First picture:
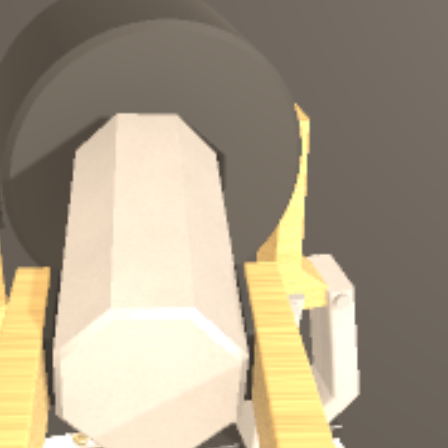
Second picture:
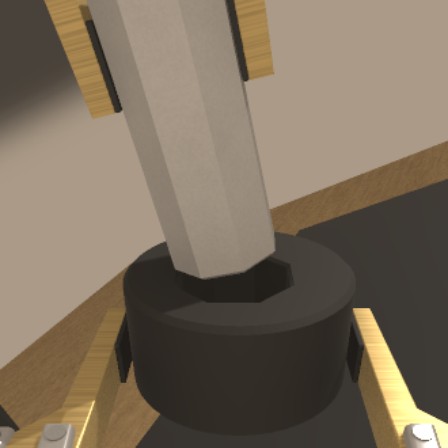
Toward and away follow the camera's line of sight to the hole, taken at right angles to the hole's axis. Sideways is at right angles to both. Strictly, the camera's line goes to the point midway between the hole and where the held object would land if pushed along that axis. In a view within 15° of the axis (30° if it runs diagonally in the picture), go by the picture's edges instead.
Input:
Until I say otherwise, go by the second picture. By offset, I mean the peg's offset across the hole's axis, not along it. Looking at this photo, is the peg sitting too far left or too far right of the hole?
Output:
It's sitting too far left.
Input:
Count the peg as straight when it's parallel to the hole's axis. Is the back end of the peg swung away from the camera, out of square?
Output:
No
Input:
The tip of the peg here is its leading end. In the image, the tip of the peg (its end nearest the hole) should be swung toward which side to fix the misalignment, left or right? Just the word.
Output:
left
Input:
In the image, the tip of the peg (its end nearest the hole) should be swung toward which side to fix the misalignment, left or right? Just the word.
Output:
left
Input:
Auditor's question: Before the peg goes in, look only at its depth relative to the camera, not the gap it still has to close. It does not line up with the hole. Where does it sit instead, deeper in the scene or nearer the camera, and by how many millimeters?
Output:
Deeper in the scene, 6 mm
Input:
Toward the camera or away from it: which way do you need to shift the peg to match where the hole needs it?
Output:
Toward
